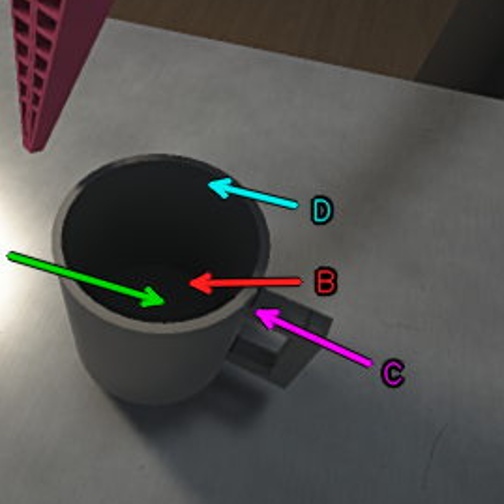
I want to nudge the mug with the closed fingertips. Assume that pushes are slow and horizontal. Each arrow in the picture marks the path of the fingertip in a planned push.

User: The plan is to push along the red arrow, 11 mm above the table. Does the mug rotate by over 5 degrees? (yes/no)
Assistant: yes
